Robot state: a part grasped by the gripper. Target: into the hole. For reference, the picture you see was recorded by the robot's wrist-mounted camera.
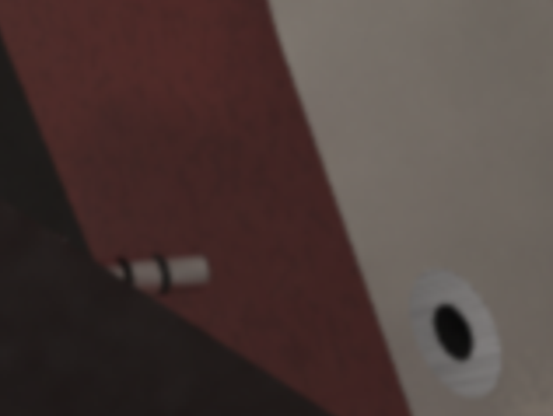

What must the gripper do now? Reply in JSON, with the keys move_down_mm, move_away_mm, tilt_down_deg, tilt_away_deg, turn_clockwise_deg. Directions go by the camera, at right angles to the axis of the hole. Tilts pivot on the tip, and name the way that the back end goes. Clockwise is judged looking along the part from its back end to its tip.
{"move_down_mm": 8.5, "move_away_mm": -17.6, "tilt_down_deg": 4, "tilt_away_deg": 6, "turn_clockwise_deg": 0}
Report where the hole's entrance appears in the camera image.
(453, 332)
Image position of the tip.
(202, 270)
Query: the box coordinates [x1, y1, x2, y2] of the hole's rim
[433, 302, 474, 361]
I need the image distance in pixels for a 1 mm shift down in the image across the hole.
14.5
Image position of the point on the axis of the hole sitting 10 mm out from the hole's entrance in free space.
(334, 358)
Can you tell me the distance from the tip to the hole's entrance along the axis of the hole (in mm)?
9.4 mm
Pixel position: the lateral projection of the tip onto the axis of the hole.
(342, 356)
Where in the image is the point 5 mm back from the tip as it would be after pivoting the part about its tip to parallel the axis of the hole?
(150, 280)
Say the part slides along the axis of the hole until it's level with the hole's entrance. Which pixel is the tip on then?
(296, 251)
